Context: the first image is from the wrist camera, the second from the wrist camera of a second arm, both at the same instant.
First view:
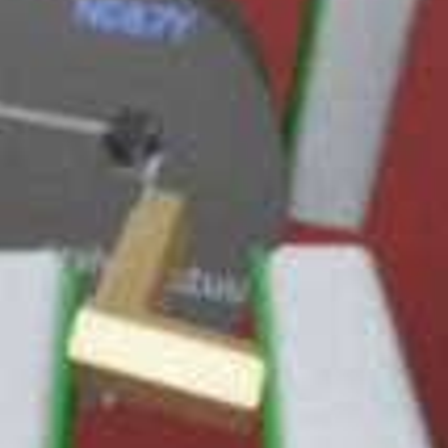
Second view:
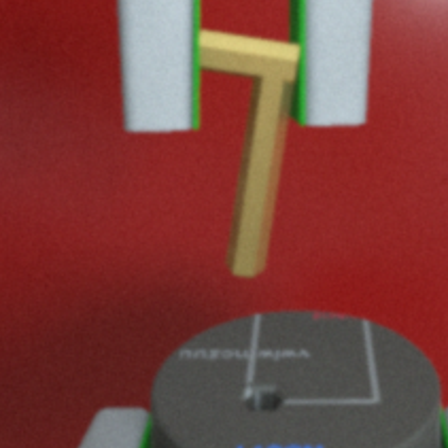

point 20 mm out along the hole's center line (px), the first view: (132, 233)
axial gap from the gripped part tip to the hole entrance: 20.8 mm
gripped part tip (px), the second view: (244, 268)

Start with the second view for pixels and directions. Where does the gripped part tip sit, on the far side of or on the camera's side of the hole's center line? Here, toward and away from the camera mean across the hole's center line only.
camera's side

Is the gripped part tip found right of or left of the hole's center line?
left
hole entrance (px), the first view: (133, 144)
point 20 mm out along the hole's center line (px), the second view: (262, 267)

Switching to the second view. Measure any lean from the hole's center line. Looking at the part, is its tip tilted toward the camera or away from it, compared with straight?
away

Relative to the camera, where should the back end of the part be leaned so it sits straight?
Away from the camera
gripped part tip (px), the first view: (162, 219)

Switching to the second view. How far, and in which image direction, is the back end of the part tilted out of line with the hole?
8° to the right

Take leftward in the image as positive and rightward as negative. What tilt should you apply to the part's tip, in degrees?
-8°
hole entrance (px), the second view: (262, 398)
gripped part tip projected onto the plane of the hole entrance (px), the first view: (160, 129)

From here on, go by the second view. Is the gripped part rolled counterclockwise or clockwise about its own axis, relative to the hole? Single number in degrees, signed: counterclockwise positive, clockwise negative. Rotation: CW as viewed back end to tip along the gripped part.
-1
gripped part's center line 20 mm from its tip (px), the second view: (264, 140)
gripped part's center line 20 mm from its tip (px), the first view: (134, 294)
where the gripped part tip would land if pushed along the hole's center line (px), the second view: (245, 406)

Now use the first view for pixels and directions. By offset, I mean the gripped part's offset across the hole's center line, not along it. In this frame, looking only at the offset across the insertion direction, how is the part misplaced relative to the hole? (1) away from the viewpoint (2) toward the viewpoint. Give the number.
2

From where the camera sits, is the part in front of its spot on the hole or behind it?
in front
